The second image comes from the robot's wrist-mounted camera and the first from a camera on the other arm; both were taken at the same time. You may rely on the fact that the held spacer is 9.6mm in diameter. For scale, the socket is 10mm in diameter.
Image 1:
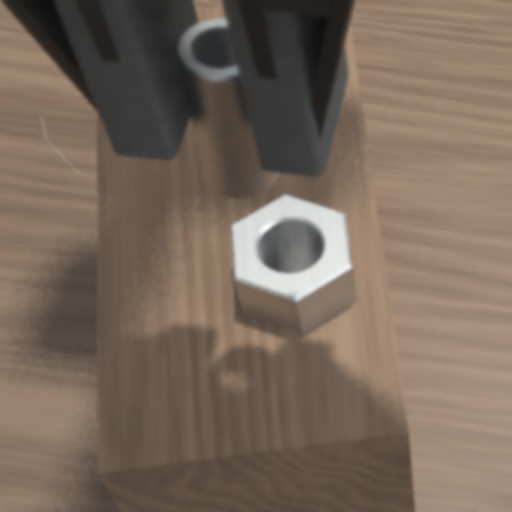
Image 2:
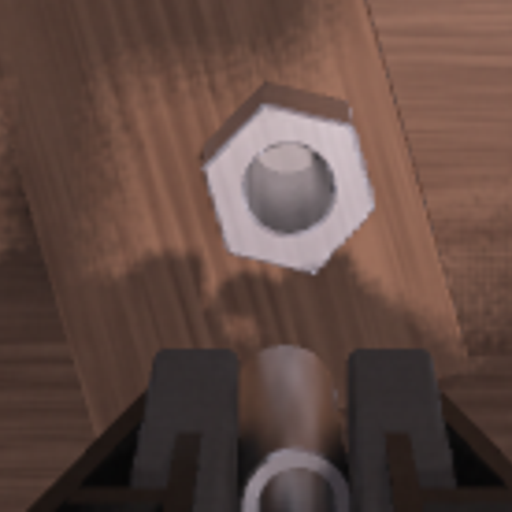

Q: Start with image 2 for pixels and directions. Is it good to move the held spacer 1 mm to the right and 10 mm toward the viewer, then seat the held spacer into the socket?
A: No. Tilt the held spacer's back end 3° to the left, pivoting on its leading end. Then make that move, and slide it straight in.
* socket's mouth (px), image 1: (290, 244)
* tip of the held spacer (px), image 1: (241, 169)
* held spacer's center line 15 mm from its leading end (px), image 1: (226, 83)
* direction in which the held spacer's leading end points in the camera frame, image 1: [-0.09, 0.49, 0.86]
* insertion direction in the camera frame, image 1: [-0.05, 0.49, 0.87]
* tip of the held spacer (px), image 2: (284, 395)
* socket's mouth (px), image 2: (289, 190)
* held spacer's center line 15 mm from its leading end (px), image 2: (293, 474)
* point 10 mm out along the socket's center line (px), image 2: (289, 221)
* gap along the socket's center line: 29 mm
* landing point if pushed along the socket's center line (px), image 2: (282, 277)
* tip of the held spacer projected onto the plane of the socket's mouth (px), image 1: (271, 297)

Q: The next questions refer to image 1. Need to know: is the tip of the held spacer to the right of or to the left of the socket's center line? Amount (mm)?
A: left, 4 mm
